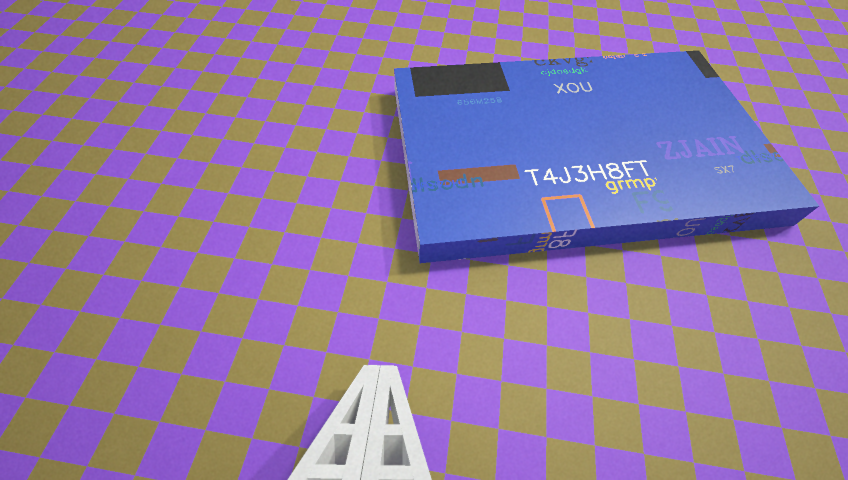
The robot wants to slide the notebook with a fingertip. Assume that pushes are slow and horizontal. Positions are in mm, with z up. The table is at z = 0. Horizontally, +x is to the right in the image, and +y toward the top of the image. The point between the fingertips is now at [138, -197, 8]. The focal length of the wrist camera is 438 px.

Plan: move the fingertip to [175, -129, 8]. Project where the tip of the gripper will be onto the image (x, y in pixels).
[487, 194]

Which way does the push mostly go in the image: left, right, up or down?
up

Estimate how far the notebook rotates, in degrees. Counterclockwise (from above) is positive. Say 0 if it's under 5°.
-12
